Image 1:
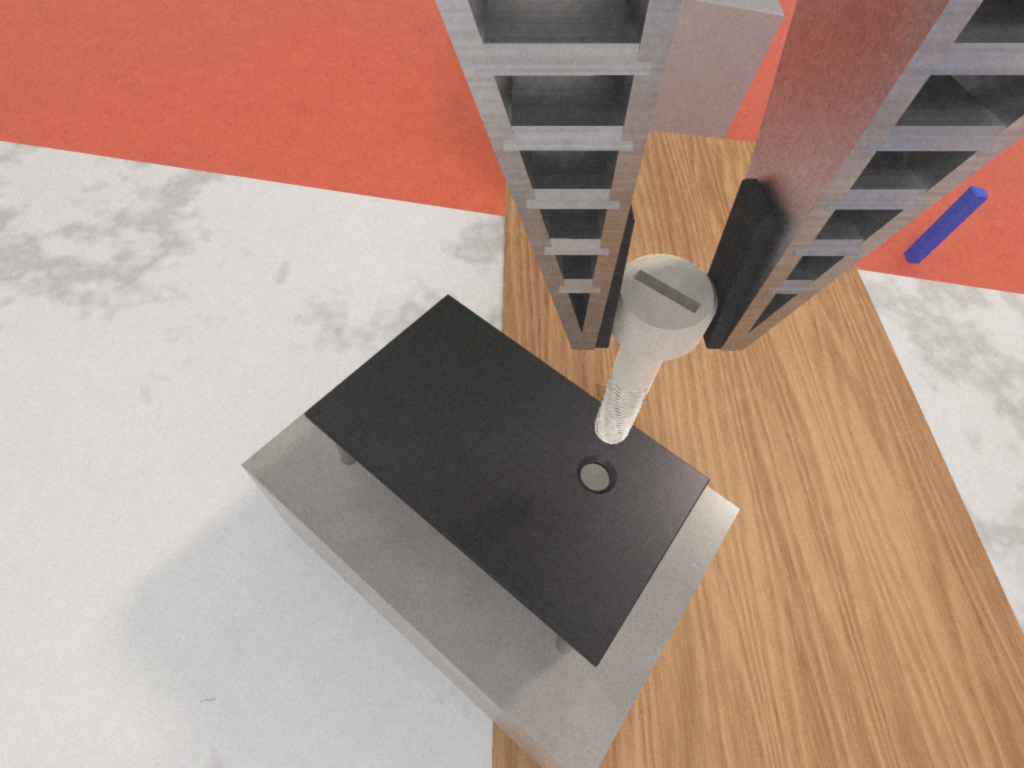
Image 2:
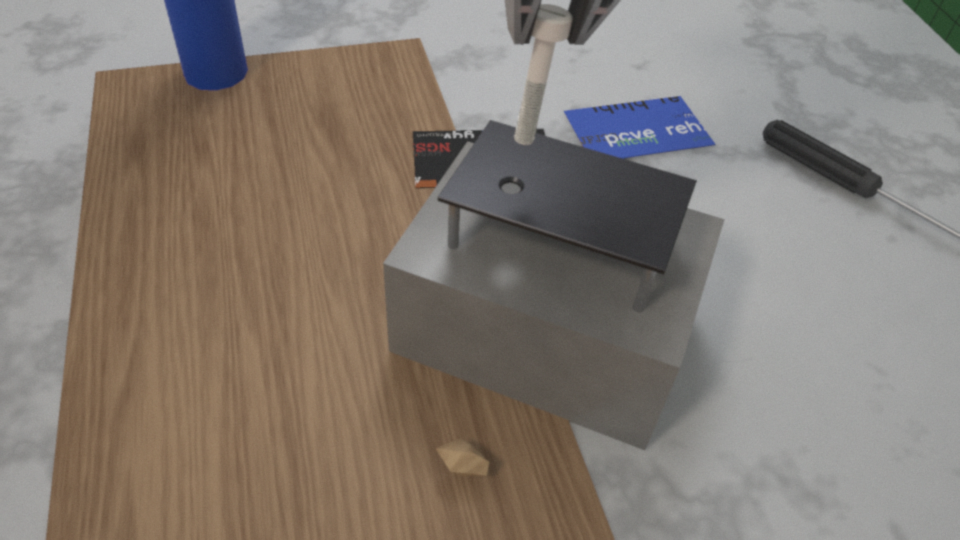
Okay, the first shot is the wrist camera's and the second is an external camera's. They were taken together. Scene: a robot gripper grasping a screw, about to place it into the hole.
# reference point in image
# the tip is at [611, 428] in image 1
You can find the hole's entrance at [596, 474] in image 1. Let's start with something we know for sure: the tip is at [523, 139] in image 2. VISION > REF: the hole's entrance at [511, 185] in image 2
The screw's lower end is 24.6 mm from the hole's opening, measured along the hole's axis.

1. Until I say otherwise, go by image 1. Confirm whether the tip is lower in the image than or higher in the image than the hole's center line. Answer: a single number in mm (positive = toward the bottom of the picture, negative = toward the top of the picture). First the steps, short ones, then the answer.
Tip at [611, 428], hole at [596, 474]
Gap along the axis ≈ 24.6 mm
Pushed straight in, it lands at [586, 469]
Its miss has a component of 4.5 px toward the top of the picture
Scale that way ≈ 3.51 px/mm
Offset = 4.5 / 3.51 = 1.3 mm
So: -1.3
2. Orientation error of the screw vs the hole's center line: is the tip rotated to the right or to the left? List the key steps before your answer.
Tip at [611, 428]
50 mm back along its center line: [662, 300]
If it were straight, that would be at [698, 283]
The difference has a component of 38.6 px to the left
At about 6.35 px/mm, that's 38.6 / 6.35 = 6.1 mm
Its tail end leans asin(6.1 / 50) = 7° that way, so its tip points to the right
So: Right
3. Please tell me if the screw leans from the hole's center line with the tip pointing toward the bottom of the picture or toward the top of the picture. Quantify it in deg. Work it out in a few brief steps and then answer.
Tip at [611, 428]
50 mm back along its center line: [662, 300]
If it were straight, that would be at [698, 283]
The difference has a component of 19.2 px toward the bottom of the picture
At about 5.13 px/mm, that's 19.2 / 5.13 = 3.7 mm
Its tail end leans asin(3.7 / 50) = 4° that way, so its tip points toward the top of the picture
So: Up, 4°
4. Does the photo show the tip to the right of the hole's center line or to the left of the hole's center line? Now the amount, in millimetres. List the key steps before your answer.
Tip at [611, 428], hole at [596, 474]
Gap along the axis ≈ 24.6 mm
Pushed straight in, it lands at [586, 469]
Its miss has a component of 9.7 px to the left
Scale that way ≈ 3.64 px/mm
Offset = 9.7 / 3.64 = 2.7 mm
So: Left, 2.7 mm
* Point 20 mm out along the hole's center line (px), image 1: [617, 442]
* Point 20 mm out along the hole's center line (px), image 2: [515, 147]
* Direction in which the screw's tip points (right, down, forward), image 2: [-0.13, 0.73, 0.67]
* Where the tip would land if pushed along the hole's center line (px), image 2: [518, 186]
